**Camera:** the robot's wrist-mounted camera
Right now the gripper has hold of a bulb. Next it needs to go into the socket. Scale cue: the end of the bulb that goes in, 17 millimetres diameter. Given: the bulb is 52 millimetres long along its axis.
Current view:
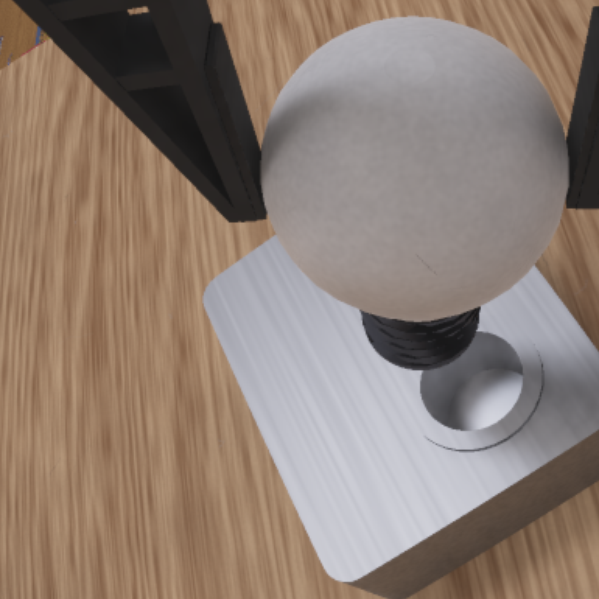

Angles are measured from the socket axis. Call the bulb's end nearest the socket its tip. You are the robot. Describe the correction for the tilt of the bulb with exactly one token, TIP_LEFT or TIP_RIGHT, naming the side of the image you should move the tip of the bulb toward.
TIP_RIGHT
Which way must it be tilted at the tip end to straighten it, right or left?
right
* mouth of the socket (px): (470, 379)
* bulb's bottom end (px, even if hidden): (420, 318)
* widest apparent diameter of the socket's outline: 106 px
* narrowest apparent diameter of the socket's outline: 95 px
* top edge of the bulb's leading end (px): (419, 271)
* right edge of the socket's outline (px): (523, 372)
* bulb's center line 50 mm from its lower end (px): (410, 82)
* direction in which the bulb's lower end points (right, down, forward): [0.08, 0.30, 0.95]
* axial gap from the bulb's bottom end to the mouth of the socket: 24 mm
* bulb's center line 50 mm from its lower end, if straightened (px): (254, 97)
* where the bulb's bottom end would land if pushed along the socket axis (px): (464, 379)
